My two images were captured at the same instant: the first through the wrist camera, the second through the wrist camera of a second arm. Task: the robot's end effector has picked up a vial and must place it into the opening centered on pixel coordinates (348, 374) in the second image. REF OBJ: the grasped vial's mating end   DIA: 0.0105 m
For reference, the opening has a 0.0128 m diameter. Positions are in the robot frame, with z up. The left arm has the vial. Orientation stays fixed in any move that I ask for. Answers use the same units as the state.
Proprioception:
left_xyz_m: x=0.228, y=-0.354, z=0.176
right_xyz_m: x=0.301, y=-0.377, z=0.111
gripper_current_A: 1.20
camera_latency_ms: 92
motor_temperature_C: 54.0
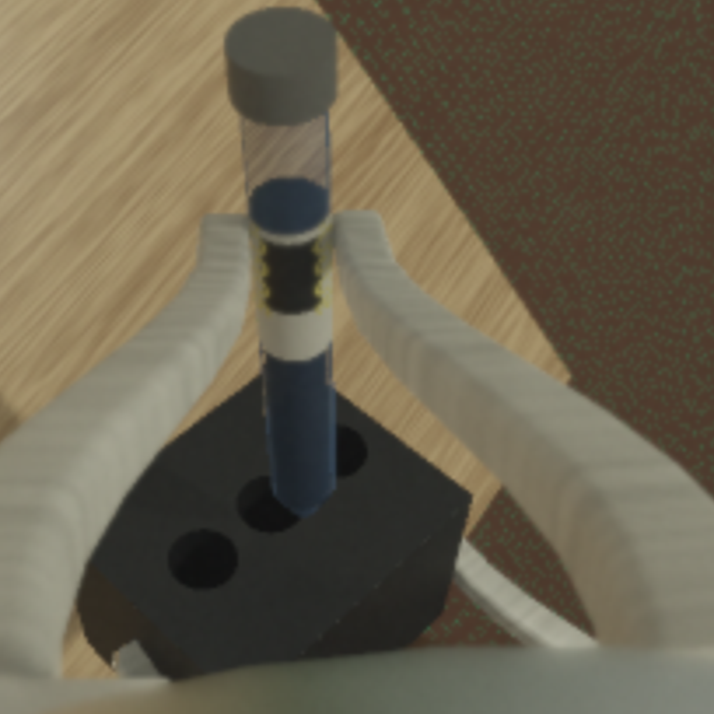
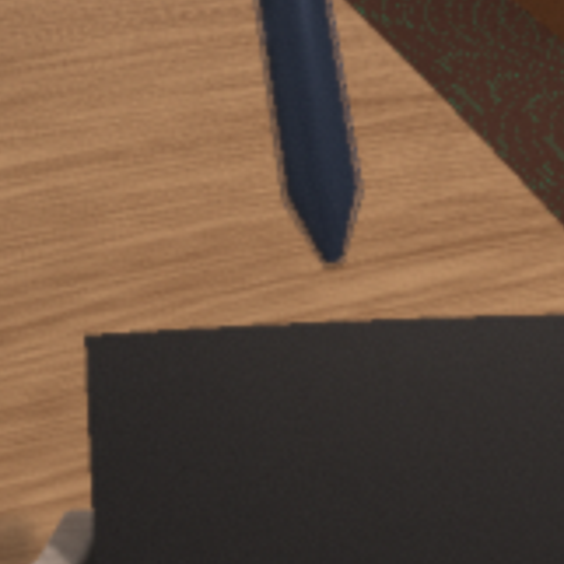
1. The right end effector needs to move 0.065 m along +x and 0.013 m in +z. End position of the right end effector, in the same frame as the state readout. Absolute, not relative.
x=0.366, y=-0.377, z=0.124
